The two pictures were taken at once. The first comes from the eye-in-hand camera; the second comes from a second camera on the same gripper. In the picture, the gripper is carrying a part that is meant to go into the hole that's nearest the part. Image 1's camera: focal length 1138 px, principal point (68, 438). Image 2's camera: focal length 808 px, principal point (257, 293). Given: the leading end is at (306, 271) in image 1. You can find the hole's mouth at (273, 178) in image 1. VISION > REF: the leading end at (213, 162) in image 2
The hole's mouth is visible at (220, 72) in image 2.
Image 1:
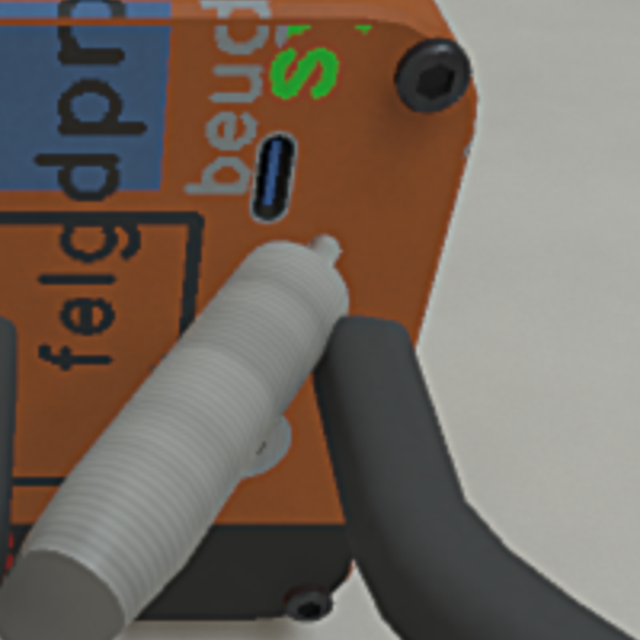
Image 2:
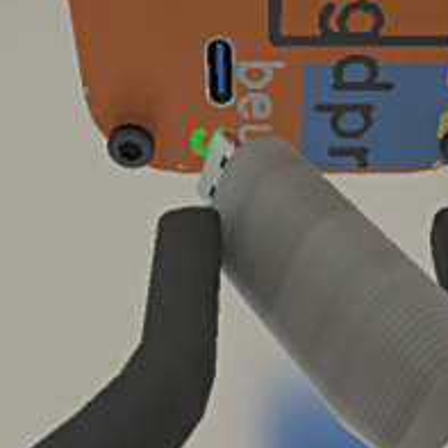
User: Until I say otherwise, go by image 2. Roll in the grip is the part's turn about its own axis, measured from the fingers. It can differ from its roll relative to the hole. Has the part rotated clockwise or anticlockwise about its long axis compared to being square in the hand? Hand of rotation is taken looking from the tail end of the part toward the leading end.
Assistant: clockwise
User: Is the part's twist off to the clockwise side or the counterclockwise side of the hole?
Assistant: clockwise
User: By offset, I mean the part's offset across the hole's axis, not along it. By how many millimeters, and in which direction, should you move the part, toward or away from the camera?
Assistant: 2 mm toward the camera
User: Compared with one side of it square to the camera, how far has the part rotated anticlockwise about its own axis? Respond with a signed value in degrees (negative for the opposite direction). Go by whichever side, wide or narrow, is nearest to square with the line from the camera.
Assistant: 34.8
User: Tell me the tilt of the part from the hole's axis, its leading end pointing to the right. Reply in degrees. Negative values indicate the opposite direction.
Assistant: -29.9
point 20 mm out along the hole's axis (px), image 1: (306, 313)
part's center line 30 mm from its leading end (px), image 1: (130, 510)
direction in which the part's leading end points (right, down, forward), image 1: [0.50, -0.59, 0.63]
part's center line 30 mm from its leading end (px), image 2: (373, 338)
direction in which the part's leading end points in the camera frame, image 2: [-0.50, -0.61, 0.61]
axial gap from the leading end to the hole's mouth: 1.7 cm
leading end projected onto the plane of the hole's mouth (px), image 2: (218, 85)
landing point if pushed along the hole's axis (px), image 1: (278, 162)
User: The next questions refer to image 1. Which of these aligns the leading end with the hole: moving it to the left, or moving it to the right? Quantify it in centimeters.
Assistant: left, 0.1 cm
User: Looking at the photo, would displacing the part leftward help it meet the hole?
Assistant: Yes
